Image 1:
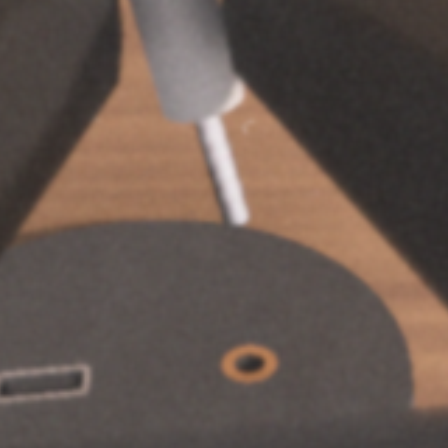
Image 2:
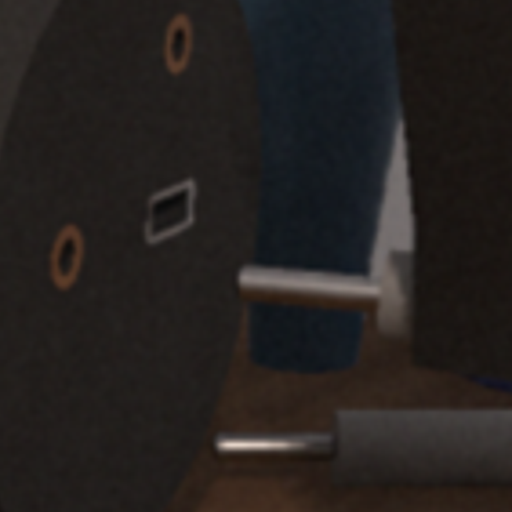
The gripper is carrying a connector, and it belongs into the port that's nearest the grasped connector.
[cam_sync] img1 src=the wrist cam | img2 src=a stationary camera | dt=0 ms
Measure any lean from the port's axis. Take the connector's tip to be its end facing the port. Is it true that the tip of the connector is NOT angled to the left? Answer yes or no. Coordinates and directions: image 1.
yes

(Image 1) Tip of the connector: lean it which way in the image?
Left
